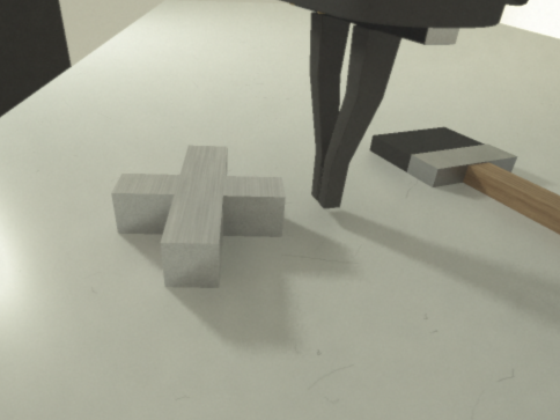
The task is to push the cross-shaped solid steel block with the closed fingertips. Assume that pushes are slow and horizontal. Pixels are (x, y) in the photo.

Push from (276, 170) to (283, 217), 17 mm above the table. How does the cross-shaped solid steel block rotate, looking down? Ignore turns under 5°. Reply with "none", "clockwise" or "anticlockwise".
clockwise
